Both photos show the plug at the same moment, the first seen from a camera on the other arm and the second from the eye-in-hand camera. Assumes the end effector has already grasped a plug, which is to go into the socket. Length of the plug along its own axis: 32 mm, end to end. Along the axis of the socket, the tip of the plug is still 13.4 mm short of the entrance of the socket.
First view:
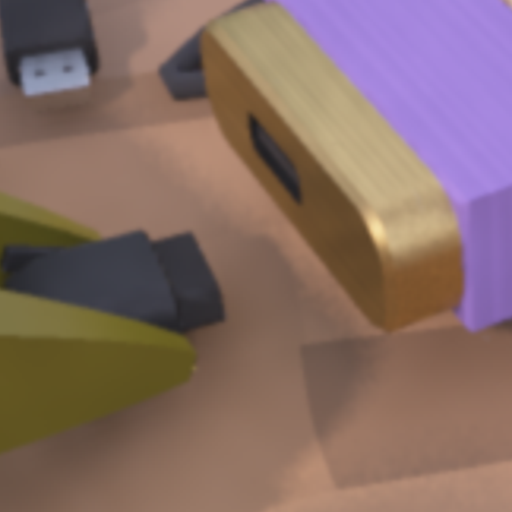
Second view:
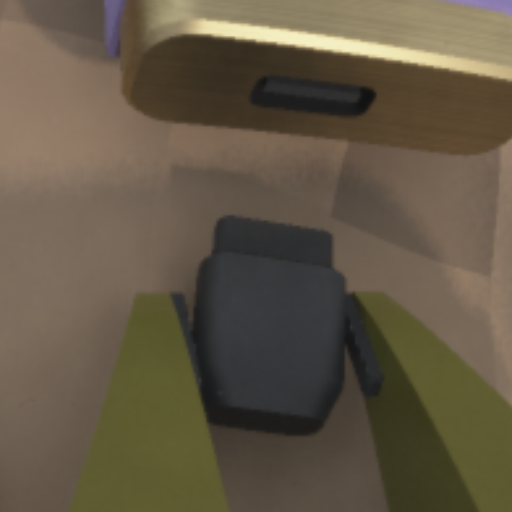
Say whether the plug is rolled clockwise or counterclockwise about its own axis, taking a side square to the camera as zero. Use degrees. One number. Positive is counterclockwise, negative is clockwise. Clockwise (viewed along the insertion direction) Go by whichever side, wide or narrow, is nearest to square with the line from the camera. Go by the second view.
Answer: -13
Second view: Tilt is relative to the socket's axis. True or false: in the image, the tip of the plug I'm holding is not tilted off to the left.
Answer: True
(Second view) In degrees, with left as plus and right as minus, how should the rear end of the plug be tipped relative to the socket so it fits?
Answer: -7°
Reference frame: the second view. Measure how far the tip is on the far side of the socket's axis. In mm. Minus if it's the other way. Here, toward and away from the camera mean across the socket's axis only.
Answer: 18
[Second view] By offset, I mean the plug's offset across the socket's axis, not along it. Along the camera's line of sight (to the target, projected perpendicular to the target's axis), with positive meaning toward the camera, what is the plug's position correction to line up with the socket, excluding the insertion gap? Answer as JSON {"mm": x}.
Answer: {"mm": 18}
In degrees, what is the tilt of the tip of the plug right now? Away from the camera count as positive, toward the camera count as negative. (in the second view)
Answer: +3°
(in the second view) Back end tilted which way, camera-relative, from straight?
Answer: Toward the camera.
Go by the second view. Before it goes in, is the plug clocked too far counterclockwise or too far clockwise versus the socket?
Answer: counterclockwise
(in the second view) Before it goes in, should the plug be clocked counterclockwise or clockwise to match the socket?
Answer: clockwise
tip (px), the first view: (208, 275)
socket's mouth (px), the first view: (274, 157)
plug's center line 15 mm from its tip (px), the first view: (120, 299)
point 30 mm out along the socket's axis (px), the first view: (98, 219)
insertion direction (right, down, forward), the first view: [0.87, -0.35, 0.34]
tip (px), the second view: (273, 233)
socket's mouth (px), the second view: (313, 96)
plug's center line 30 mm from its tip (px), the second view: (263, 410)
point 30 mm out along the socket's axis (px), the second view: (338, 278)
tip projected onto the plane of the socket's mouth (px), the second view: (265, 162)
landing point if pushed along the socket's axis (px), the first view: (281, 248)
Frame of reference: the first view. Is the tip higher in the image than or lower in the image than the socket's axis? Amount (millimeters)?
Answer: lower, 14 mm
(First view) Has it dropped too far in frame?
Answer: Yes
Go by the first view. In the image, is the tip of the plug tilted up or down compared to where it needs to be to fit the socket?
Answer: down
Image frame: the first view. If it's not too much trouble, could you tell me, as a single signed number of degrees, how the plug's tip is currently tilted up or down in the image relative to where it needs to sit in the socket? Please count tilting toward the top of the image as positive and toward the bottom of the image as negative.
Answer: -5°
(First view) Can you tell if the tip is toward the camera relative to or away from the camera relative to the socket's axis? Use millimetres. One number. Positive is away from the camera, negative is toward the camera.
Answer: 14
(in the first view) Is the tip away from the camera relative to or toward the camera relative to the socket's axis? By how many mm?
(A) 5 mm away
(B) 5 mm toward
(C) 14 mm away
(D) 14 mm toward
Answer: C
